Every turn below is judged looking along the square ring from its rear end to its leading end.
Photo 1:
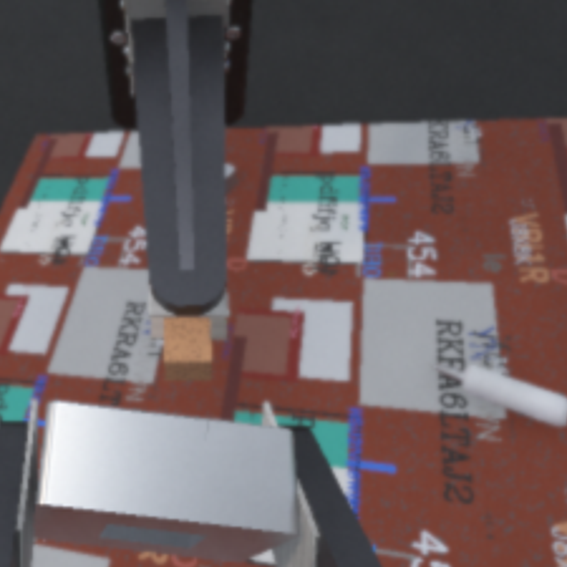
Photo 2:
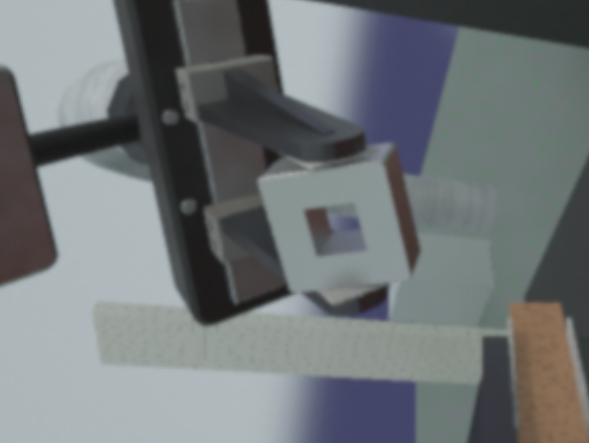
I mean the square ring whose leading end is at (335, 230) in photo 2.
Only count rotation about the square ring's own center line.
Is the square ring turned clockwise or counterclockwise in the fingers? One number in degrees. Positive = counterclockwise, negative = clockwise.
-4
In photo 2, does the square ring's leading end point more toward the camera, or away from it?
Toward
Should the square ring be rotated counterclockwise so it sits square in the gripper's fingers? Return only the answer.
Yes
